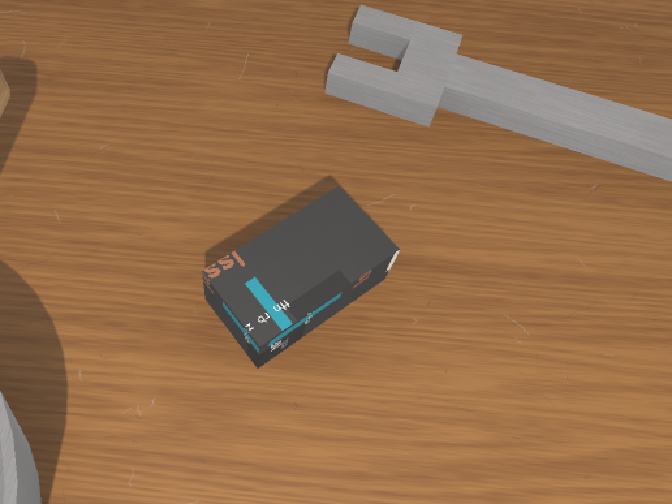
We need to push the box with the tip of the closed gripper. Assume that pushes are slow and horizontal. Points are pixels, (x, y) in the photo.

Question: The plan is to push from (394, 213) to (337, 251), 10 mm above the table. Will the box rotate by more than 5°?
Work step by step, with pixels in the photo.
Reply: In the photo, it goes mostly left.
The center of mass is at (299, 275).
The push's line passes through the center of mass.
Pushing left, through the center of mass, slides it with almost no turn.
Answer: No.
